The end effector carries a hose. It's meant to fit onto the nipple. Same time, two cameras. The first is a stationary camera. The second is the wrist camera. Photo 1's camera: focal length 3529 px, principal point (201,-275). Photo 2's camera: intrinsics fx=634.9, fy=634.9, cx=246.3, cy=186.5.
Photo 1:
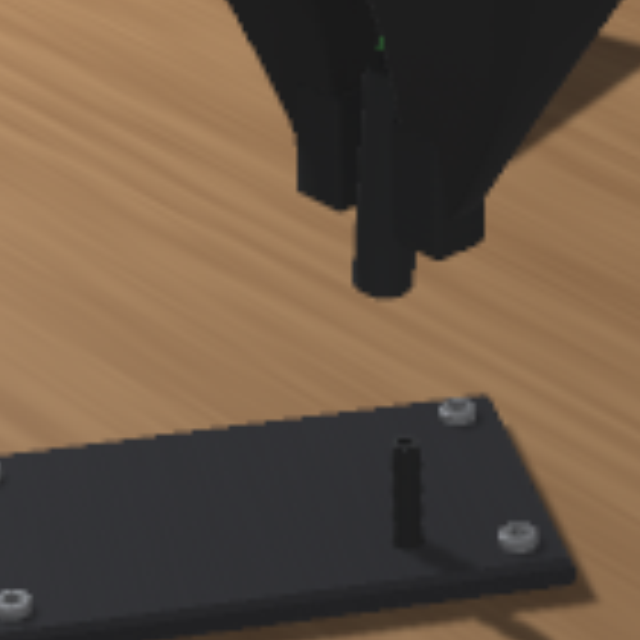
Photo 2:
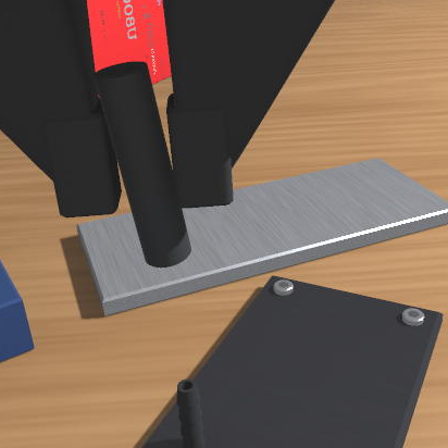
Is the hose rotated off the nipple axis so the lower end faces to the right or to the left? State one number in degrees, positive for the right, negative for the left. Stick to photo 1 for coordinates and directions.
-5
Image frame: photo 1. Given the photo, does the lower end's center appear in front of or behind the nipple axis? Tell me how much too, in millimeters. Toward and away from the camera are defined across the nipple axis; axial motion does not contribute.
In front, 2.9 mm
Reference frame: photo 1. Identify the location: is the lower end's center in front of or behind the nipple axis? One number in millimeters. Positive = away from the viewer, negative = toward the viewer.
-2.9
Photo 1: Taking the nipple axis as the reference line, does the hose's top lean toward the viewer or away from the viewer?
Toward
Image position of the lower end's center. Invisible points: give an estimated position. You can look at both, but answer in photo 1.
(382,283)
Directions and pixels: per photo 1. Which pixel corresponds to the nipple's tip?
(405,442)
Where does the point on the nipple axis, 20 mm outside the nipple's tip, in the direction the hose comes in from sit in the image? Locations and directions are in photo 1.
(401,294)
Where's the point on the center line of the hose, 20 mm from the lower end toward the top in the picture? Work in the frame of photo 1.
(392,136)
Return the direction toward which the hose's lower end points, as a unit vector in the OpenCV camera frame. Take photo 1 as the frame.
[-0.03, 0.91, 0.41]
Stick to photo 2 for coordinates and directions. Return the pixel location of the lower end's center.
(168,255)
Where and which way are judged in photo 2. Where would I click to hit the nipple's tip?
(186,385)
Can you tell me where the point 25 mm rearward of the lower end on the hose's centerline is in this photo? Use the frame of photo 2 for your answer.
(129,103)
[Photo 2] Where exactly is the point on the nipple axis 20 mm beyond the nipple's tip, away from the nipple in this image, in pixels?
(174,284)
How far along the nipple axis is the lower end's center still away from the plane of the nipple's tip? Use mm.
23.1 mm
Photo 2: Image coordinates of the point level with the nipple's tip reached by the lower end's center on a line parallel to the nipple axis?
(182,370)
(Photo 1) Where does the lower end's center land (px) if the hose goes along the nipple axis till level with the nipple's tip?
(387,455)
